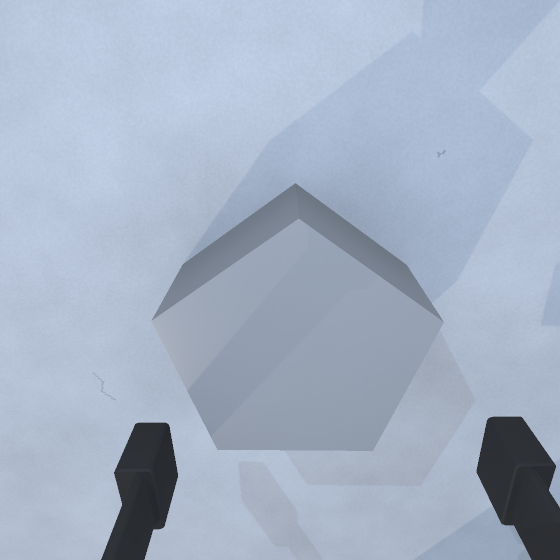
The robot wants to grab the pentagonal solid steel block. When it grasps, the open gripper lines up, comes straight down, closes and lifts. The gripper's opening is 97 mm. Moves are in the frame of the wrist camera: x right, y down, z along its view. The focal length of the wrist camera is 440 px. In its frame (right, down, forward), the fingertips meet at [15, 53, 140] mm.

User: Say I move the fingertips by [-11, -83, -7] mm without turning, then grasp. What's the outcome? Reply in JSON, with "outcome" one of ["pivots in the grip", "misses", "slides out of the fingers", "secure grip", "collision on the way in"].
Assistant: {"outcome": "slides out of the fingers"}

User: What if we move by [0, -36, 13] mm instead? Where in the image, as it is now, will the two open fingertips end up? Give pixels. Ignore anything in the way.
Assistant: [183, 331] and [463, 325]

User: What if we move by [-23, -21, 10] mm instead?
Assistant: [115, 377] and [400, 371]
